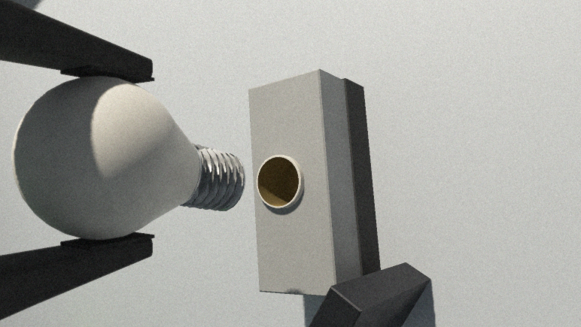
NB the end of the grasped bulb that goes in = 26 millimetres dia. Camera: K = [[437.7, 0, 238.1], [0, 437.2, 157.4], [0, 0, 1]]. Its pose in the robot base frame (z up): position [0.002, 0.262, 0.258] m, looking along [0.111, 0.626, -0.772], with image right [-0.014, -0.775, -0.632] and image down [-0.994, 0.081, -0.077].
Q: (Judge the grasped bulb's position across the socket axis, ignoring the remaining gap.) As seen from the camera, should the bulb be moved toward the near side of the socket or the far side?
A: far
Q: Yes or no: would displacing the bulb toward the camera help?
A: No
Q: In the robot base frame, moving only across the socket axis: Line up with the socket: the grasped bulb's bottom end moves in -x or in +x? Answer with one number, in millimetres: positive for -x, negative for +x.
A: -2.8
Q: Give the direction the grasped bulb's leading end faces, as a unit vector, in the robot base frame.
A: [-0.12, -0.11, -0.99]
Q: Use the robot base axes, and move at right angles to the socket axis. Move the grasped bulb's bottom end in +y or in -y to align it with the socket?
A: +y
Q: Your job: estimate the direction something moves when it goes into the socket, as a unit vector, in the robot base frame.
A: [0.00, 0.00, -1.00]
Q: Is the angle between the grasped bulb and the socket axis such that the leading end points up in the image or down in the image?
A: Down
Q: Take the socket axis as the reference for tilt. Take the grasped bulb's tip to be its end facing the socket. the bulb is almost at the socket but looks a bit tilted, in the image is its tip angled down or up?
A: its tip is angled down.
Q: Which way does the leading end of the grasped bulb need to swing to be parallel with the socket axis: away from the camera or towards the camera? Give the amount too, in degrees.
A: Away, 7 degrees
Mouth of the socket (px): [277, 181]
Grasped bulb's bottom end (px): [226, 182]
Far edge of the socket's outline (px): [257, 180]
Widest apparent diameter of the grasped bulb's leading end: 54 px
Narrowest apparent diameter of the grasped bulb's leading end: 36 px
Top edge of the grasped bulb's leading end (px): [230, 156]
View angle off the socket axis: 34 degrees
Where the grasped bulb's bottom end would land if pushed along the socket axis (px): [292, 185]
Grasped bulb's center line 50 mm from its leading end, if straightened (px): [132, 177]
